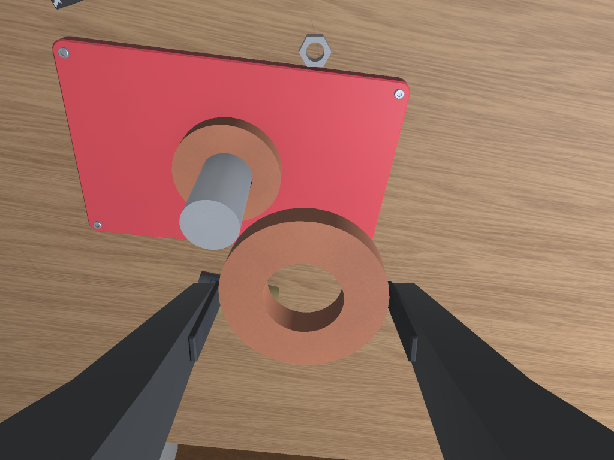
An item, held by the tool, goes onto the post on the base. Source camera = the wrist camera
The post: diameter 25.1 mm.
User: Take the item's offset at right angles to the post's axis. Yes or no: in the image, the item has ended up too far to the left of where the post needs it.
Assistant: No

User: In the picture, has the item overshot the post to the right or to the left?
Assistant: It has overshot to the right.

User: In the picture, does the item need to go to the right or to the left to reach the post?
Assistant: It needs to go to the left.

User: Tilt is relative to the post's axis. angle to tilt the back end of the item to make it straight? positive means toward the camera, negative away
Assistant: -9°

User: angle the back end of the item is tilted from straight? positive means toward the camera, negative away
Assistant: +9°

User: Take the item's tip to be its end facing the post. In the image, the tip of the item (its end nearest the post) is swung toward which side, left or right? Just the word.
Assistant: right

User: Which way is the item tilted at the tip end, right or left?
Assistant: Right

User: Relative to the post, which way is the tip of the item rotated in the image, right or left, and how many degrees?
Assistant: Right, 5 degrees

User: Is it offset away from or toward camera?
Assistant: Toward
